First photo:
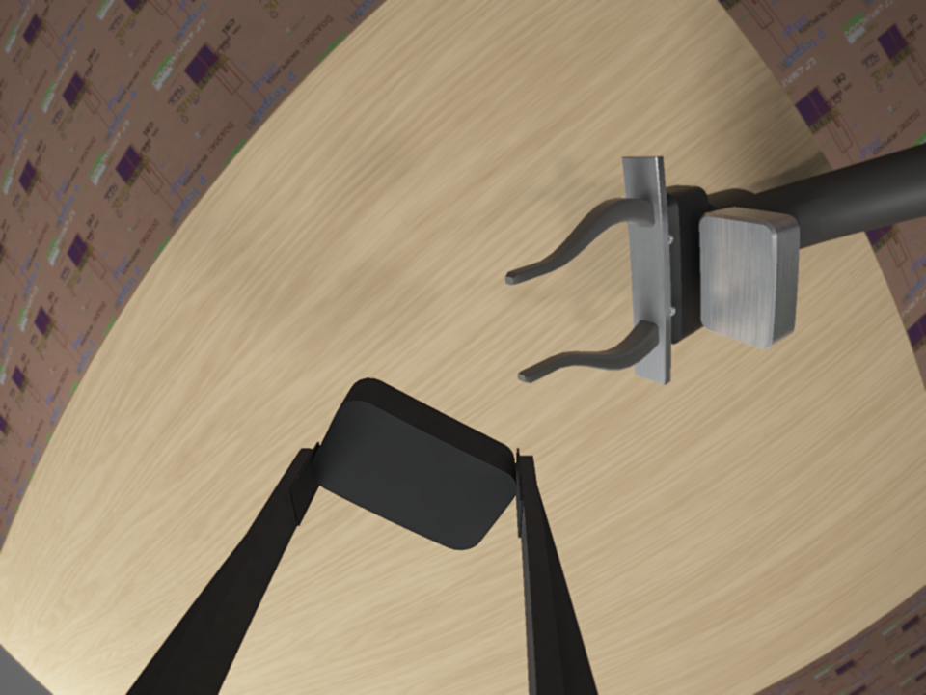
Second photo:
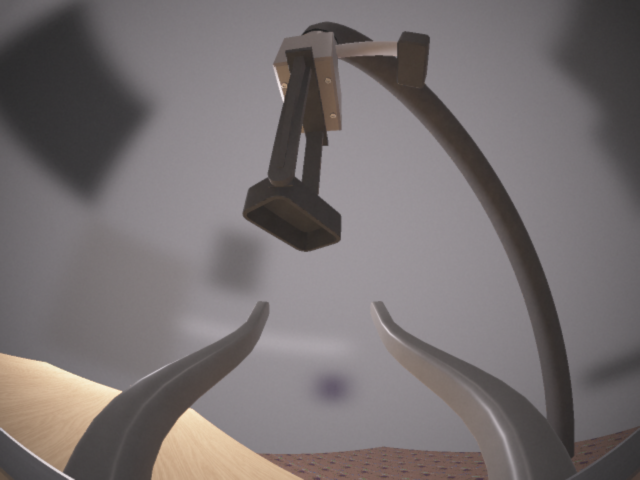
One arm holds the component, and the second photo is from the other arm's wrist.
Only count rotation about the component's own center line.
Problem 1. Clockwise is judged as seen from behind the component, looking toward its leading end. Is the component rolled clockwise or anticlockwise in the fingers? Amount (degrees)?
29° clockwise
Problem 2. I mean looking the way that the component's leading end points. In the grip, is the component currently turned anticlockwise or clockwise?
Clockwise
